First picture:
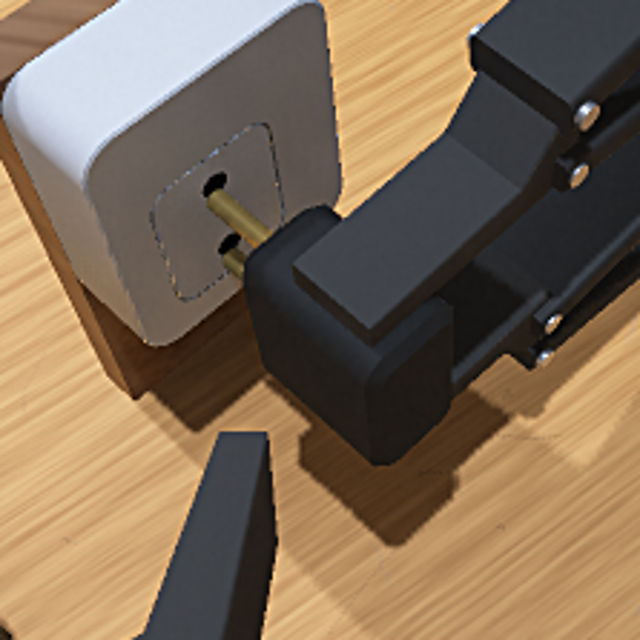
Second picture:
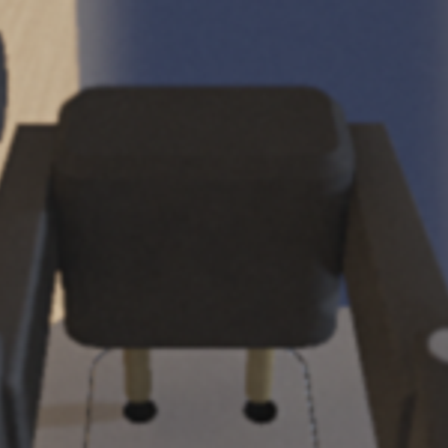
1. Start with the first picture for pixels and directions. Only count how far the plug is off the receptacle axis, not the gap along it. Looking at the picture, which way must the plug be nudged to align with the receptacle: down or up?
Up
